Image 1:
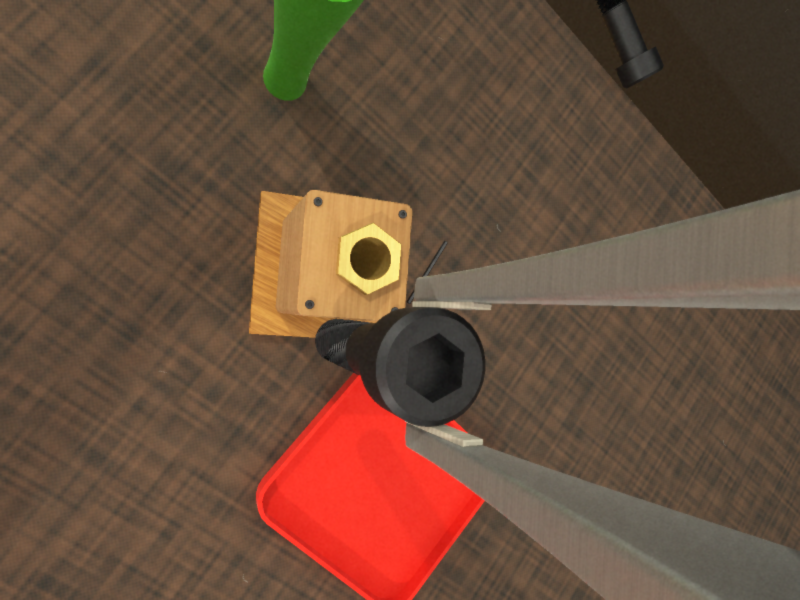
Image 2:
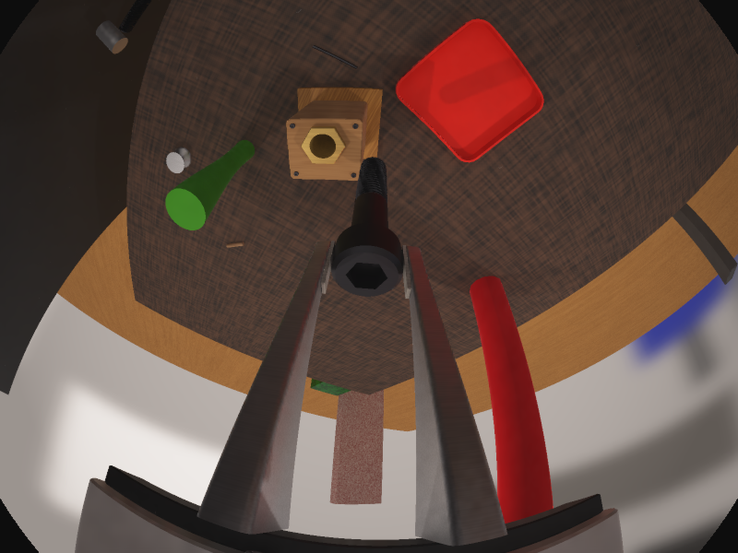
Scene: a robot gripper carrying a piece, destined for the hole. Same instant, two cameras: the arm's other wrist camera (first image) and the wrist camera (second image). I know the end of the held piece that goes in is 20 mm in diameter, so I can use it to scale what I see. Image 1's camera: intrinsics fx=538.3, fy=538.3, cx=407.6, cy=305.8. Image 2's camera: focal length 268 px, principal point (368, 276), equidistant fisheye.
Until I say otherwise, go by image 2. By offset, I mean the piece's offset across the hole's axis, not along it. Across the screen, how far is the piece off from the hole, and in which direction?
42 mm to the right

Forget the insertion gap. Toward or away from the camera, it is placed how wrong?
Too far away from the camera
